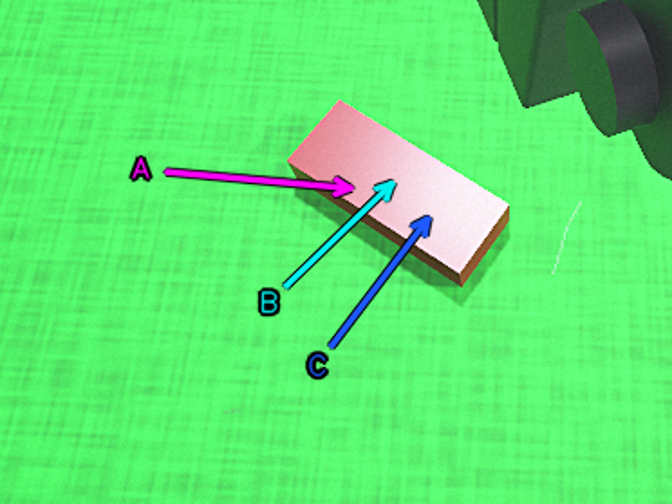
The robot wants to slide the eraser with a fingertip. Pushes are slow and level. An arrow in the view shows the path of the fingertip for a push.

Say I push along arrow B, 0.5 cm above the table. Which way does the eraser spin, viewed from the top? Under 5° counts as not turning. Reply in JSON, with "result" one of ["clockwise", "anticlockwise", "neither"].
{"result": "clockwise"}
